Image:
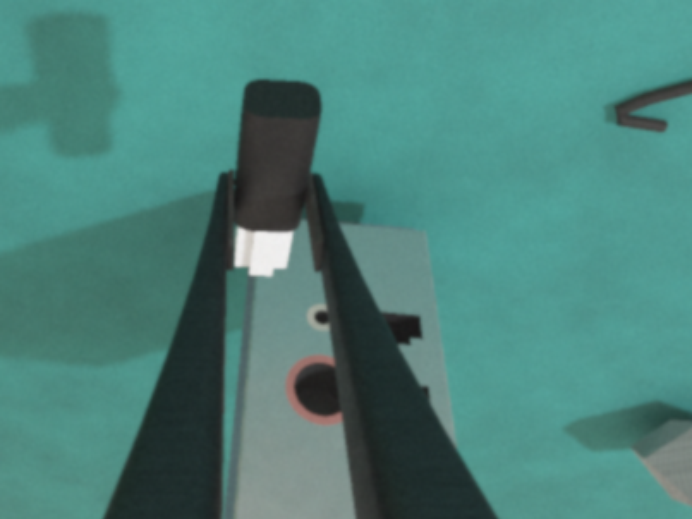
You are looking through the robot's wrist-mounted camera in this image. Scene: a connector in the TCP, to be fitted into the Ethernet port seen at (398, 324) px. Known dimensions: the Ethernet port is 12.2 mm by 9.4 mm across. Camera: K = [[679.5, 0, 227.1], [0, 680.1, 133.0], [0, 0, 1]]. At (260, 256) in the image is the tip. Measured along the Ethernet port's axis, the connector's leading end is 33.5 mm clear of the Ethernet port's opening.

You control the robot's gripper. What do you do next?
Tilt the connector's rear end 2 degrees left, pivoting on its tip. Turn it 5 degrees clockwise, as seen from its rear end. Shift the connector 0.036 m right and 0.014 m away from the camera. Then guide it straight in.
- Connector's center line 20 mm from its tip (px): (268, 197)
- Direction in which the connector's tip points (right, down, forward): [-0.06, 0.74, 0.67]
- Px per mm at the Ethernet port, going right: 3.9
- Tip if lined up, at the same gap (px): (424, 247)
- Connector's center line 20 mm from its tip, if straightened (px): (264, 197)
